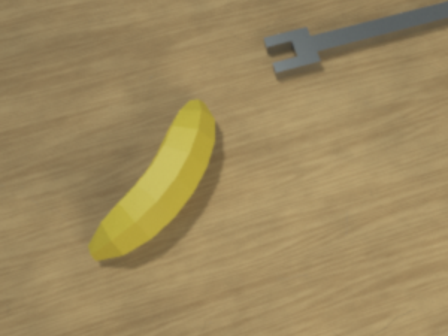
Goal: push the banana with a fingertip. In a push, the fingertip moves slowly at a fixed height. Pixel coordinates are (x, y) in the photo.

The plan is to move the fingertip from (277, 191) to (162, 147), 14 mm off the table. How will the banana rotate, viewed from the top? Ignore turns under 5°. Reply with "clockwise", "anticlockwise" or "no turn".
anticlockwise
